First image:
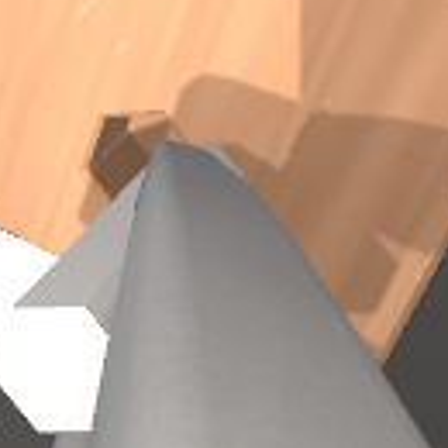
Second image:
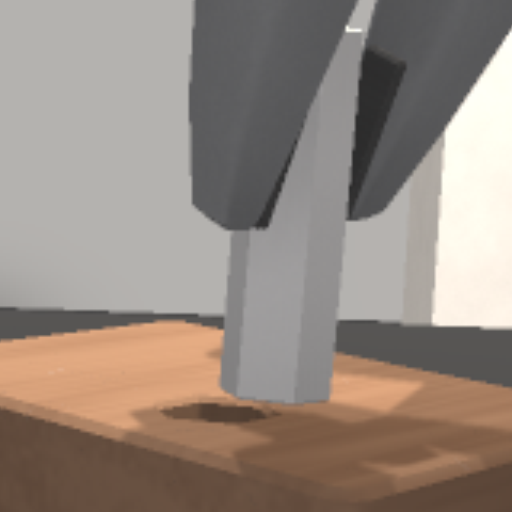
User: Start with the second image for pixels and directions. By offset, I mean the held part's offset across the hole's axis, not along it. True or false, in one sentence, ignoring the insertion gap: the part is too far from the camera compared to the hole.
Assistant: False, it is not too far from the camera.
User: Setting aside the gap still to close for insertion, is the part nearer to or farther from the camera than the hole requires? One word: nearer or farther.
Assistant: nearer
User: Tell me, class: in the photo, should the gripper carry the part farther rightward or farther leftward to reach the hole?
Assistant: It should carry it farther leftward.
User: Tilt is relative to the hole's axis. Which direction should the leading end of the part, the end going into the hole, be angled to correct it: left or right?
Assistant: right
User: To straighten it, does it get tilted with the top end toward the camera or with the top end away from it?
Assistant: Top toward
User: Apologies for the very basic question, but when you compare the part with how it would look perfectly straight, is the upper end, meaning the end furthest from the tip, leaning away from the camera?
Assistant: Yes
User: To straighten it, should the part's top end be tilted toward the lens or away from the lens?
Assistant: Toward the lens, 3 degrees.
